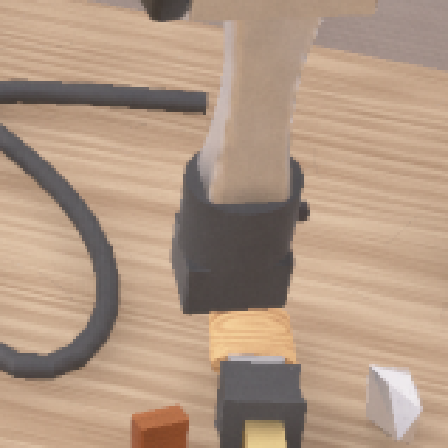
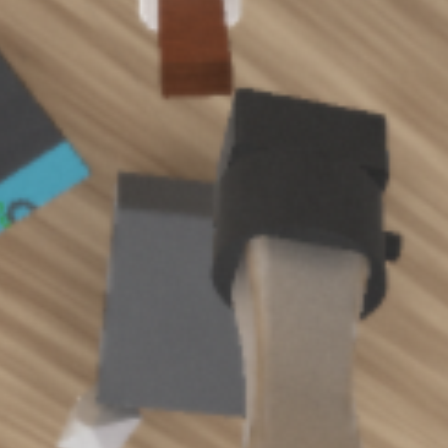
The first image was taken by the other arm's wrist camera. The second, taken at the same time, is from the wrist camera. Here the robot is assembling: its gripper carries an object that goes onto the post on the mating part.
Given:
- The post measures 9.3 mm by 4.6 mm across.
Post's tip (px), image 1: [160, 417]
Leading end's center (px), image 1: [227, 282]
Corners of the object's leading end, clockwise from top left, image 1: [169, 256], [271, 249], [286, 308], [182, 316]
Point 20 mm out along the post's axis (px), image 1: [166, 316]
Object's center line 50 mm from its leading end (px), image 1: [269, 22]
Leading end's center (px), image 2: [300, 144]
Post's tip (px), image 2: [196, 79]
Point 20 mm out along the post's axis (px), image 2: [201, 141]
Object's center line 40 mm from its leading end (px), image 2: [299, 404]
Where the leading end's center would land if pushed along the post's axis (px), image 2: [283, 69]
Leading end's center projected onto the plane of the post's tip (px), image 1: [216, 401]
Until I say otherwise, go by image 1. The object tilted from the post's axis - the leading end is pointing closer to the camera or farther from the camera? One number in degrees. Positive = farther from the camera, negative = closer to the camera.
15.7
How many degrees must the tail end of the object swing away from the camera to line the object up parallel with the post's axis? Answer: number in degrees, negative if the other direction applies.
15.7
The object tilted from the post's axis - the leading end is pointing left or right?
Left
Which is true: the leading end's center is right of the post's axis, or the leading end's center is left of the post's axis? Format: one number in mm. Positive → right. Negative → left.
9.6
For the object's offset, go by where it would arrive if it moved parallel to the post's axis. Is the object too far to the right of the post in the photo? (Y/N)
Y
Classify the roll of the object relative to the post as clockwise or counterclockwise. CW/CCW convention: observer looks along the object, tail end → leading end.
Clockwise
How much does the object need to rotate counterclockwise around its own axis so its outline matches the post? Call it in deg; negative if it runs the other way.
13.1
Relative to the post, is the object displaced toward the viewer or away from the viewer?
Away from the viewer
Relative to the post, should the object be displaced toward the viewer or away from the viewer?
Toward the viewer
